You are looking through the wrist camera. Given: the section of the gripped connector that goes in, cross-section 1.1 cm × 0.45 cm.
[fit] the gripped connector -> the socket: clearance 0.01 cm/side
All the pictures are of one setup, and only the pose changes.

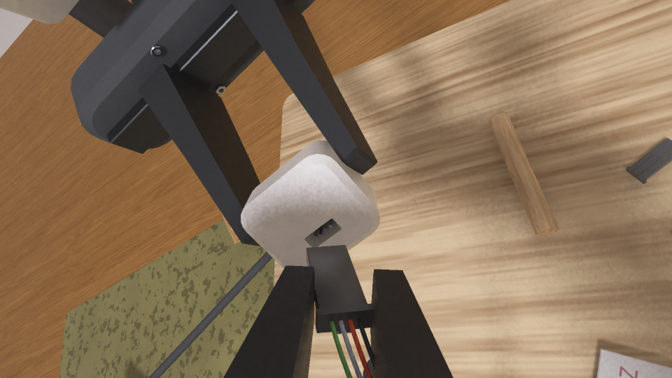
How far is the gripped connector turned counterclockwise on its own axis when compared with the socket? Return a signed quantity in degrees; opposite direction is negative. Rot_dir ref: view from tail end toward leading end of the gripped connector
-41
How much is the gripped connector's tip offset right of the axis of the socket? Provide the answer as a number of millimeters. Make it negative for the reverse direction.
1.4
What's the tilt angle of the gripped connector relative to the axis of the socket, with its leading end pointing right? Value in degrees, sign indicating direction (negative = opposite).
-11
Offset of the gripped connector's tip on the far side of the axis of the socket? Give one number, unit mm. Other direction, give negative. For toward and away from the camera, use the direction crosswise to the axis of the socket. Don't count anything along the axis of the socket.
-0.8
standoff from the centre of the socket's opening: 11.8 mm

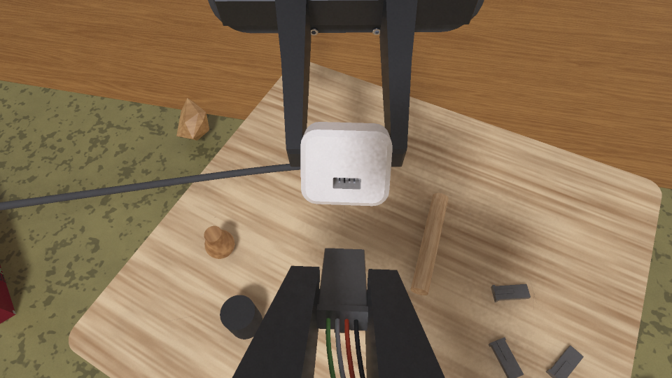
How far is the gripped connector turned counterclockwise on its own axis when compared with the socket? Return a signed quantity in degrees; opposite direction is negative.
0
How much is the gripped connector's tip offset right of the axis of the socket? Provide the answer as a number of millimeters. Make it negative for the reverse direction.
0.0
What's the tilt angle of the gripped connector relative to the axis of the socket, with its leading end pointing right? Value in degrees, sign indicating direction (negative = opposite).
0
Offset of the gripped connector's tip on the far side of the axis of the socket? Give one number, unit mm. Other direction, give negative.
0.0
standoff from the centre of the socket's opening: 55.8 mm

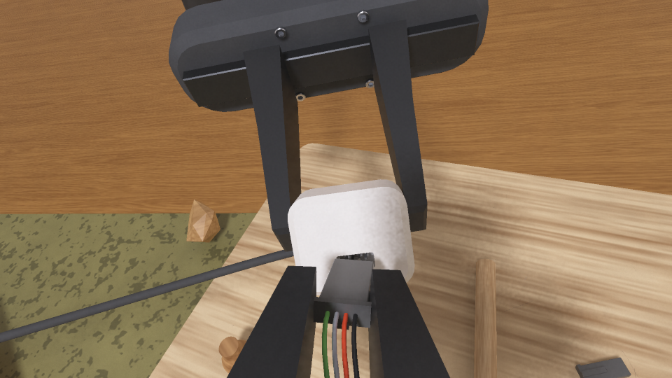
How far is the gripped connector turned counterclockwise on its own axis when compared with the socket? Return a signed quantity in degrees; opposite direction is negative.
-11
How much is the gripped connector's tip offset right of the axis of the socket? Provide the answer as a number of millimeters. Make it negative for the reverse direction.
-0.5
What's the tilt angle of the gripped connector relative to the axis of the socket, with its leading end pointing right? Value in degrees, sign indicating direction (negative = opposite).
4
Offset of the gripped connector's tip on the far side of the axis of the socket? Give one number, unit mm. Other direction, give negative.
-1.5
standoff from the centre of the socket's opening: 8.7 mm

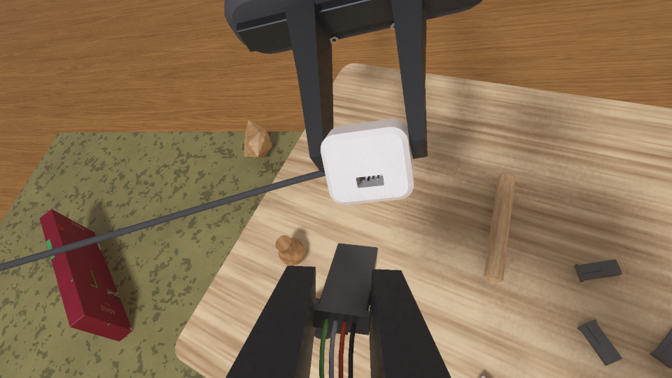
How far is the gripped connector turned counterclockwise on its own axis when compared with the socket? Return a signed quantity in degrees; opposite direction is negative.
-12
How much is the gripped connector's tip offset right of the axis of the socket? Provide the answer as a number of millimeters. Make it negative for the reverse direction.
2.0
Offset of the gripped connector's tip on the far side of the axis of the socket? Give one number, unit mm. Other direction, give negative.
-4.5
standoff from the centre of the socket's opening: 61.7 mm

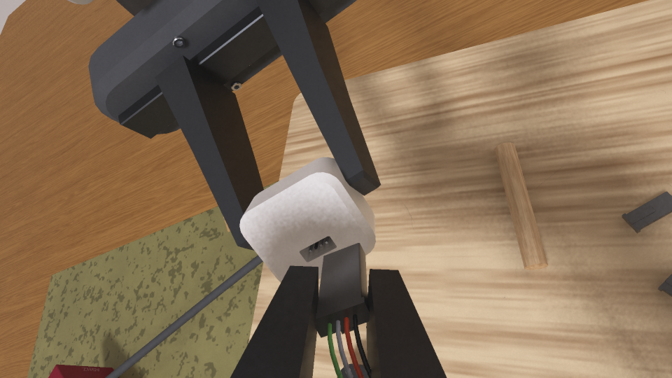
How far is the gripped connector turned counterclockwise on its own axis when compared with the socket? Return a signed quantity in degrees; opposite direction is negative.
-8
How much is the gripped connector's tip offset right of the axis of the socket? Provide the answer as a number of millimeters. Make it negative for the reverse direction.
7.9
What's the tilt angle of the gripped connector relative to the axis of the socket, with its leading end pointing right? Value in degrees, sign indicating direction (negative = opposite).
-2
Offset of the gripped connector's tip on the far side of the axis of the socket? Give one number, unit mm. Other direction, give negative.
-6.4
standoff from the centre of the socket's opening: 11.2 mm

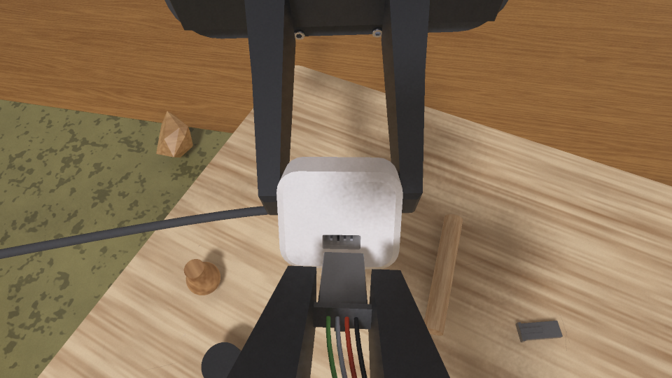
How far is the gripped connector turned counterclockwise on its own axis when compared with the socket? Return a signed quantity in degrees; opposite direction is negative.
-1
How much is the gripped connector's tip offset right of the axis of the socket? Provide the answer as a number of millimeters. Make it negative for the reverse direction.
0.9
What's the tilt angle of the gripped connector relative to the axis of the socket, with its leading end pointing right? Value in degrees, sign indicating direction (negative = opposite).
0
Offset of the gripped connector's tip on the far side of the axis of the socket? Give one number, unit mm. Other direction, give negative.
1.3
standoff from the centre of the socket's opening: 7.5 mm

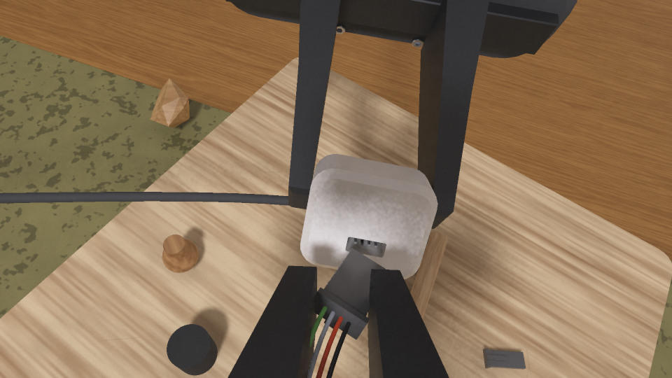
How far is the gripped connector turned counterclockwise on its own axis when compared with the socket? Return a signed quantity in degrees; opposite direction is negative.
-15
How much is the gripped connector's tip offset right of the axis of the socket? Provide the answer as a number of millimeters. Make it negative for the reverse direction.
-0.3
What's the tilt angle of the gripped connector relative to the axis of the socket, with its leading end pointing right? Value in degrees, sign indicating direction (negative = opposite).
14
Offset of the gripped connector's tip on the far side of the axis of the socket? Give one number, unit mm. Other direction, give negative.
2.0
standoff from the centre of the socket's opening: 5.9 mm

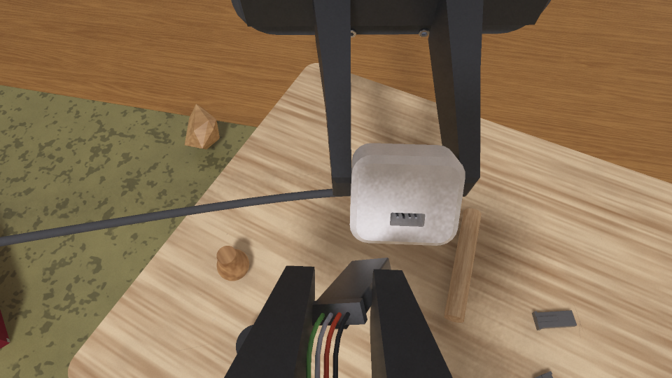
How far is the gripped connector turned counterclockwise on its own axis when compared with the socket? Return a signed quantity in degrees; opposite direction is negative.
17
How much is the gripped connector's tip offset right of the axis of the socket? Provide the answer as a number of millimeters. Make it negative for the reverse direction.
-12.9
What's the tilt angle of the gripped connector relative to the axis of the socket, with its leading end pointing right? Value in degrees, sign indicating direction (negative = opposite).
17
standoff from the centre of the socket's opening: 25.0 mm
